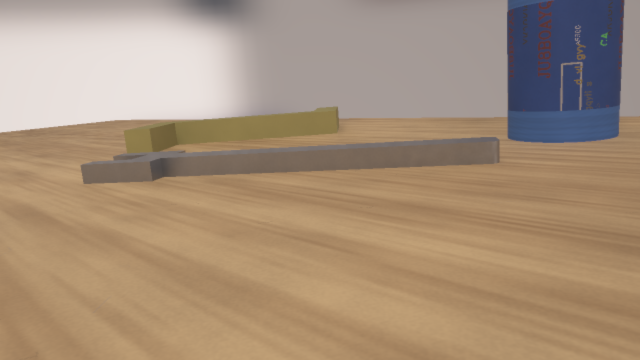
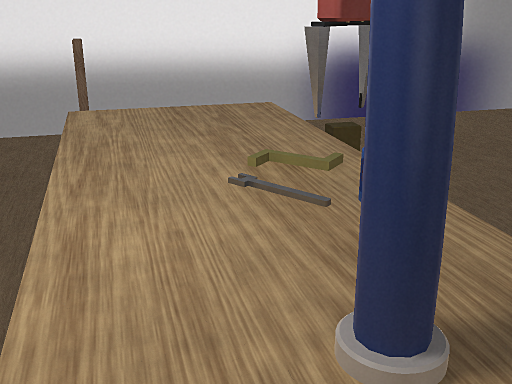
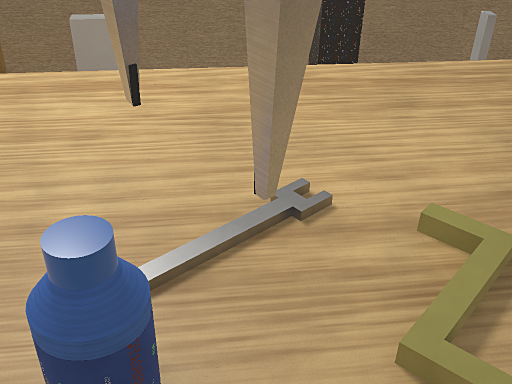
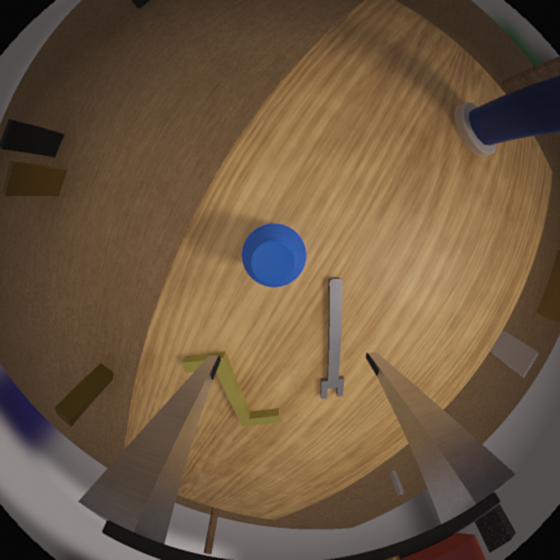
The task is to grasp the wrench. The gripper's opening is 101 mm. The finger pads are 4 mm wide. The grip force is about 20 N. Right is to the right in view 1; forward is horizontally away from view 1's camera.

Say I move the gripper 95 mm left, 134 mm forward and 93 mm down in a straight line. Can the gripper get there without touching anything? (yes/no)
yes
